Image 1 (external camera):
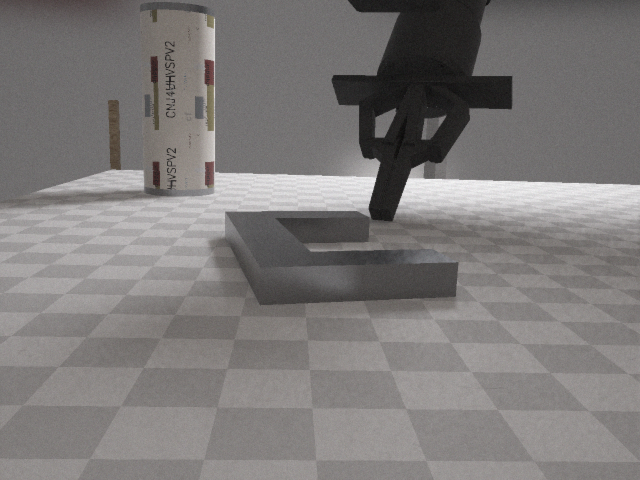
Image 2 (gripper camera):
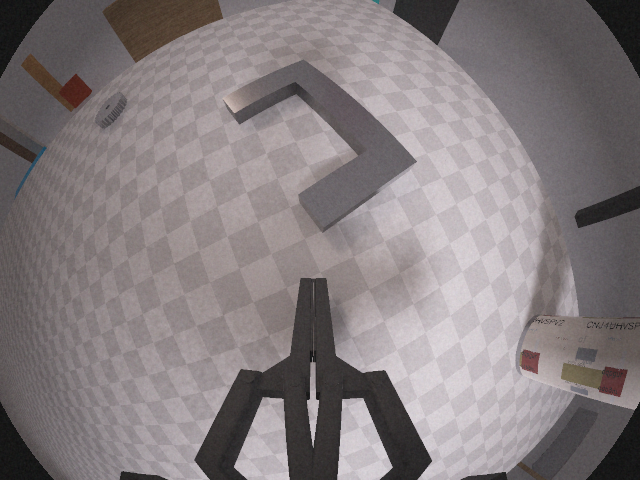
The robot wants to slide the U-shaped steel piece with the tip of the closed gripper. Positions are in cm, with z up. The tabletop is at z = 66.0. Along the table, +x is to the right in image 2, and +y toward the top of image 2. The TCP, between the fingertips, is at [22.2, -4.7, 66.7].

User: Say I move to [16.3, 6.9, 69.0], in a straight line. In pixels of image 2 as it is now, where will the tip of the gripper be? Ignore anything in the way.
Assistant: [221, 84]

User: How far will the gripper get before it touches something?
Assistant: All the way
